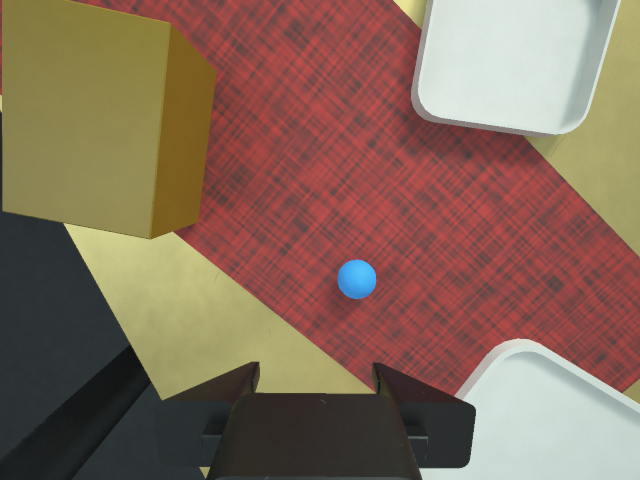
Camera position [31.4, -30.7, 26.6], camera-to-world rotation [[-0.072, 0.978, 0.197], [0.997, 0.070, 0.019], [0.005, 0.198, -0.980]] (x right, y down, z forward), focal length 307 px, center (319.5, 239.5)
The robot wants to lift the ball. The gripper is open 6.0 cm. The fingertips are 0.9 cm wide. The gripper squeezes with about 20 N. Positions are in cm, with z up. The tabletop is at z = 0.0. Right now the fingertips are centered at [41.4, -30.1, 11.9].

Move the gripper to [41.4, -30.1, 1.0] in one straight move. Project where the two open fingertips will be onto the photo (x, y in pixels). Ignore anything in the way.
[282, 293] and [350, 294]

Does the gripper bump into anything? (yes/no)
yes

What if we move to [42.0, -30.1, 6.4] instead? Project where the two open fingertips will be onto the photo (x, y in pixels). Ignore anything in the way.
[274, 329] and [358, 330]

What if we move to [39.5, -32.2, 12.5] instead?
[217, 340] and [337, 341]

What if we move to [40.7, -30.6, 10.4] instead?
[256, 342] and [359, 342]

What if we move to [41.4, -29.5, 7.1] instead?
[281, 327] and [368, 327]
